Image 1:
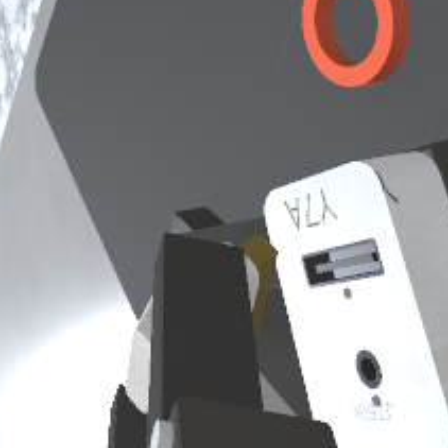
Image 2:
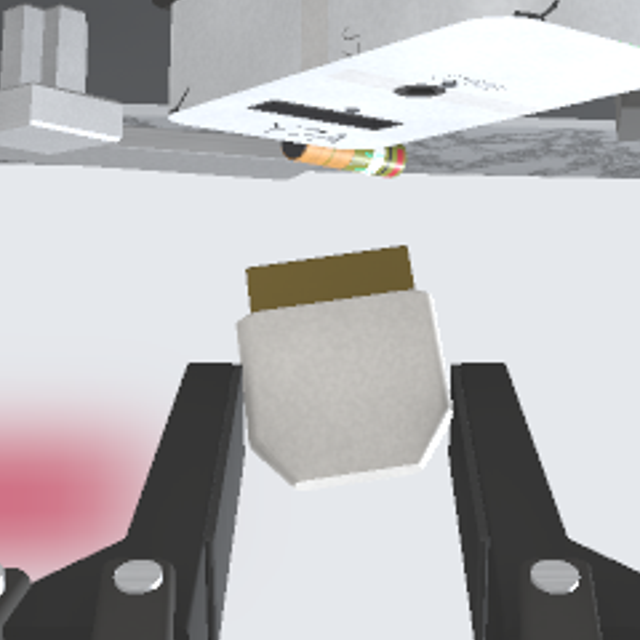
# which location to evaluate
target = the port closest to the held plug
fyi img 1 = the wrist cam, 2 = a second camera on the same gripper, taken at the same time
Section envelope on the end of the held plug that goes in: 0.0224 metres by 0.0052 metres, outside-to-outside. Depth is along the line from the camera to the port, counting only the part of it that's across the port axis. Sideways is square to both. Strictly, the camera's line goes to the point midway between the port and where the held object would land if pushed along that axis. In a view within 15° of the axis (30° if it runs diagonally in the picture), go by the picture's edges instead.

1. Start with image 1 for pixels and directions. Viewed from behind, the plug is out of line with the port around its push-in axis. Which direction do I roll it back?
Clockwise

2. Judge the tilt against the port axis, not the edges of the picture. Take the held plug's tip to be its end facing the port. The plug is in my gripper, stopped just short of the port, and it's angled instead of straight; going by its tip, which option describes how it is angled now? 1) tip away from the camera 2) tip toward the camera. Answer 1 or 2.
1

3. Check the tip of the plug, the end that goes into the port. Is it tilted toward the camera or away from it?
Away from it

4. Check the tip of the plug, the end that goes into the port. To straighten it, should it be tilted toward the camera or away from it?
Toward the camera

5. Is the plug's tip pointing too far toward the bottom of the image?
No

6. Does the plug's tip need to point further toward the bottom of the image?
Yes
